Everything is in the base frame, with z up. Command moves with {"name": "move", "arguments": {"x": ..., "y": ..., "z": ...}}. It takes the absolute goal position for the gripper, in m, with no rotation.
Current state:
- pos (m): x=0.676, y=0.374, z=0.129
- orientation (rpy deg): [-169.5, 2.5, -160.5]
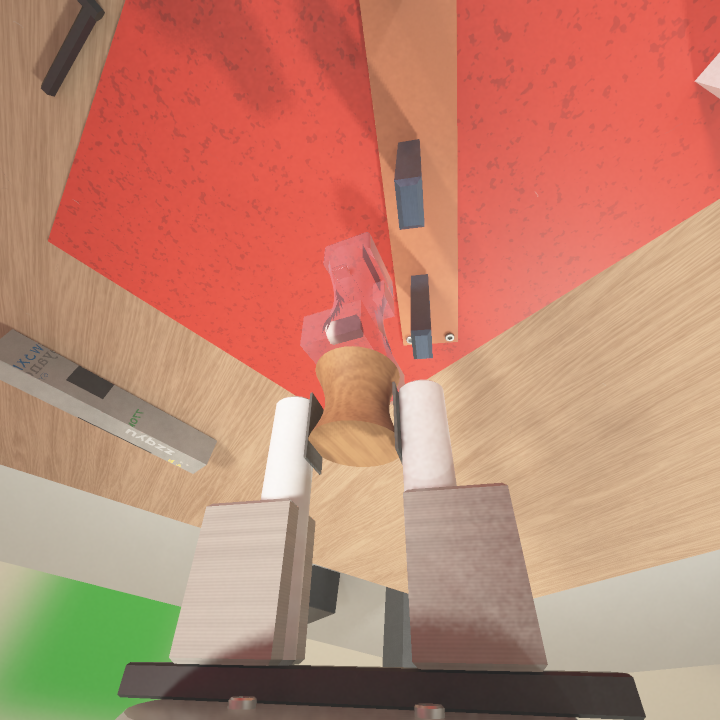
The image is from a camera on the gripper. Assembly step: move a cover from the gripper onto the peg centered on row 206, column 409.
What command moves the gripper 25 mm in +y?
{"name": "move", "arguments": {"x": 0.676, "y": 0.399, "z": 0.129}}
